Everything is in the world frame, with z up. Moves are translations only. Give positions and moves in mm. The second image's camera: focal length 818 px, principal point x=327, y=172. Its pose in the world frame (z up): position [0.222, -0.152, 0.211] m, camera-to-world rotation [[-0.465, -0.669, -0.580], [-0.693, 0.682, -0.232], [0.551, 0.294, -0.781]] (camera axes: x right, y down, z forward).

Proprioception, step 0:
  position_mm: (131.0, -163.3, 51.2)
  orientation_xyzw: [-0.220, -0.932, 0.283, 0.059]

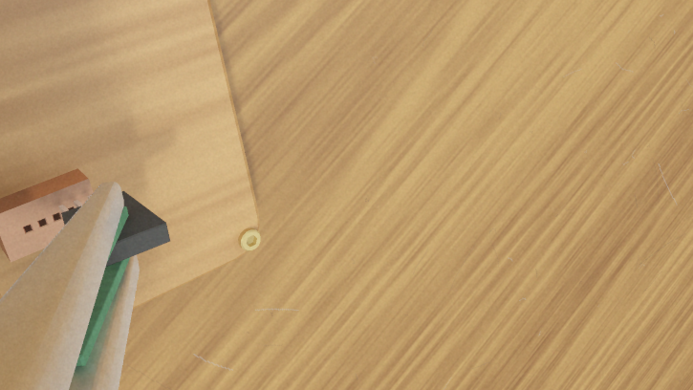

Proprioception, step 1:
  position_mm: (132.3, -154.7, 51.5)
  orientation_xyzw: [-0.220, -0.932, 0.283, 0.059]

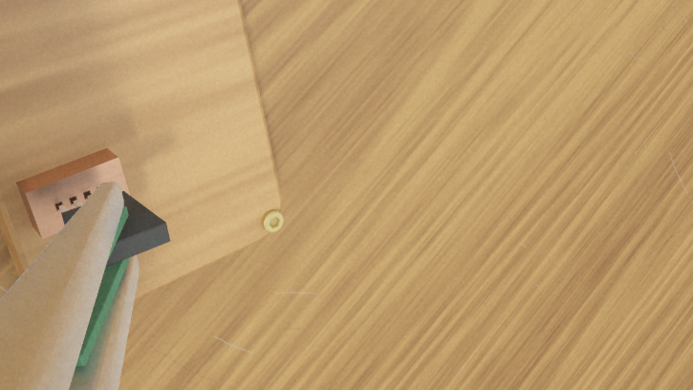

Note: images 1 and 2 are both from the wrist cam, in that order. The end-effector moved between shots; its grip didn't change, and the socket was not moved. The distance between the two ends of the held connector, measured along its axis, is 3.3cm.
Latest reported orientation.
[-0.220, -0.932, 0.283, 0.059]
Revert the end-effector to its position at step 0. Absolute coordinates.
(131.0, -163.3, 51.2)
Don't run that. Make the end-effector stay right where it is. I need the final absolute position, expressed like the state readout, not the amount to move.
(132.3, -154.7, 51.5)
